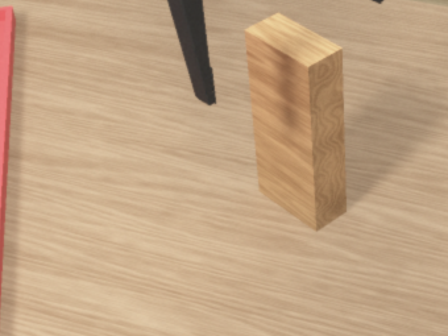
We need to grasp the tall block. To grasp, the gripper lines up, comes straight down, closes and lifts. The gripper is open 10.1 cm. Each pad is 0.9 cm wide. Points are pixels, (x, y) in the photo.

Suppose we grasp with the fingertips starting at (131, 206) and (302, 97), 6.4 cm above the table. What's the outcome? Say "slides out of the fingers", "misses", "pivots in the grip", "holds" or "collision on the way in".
collision on the way in
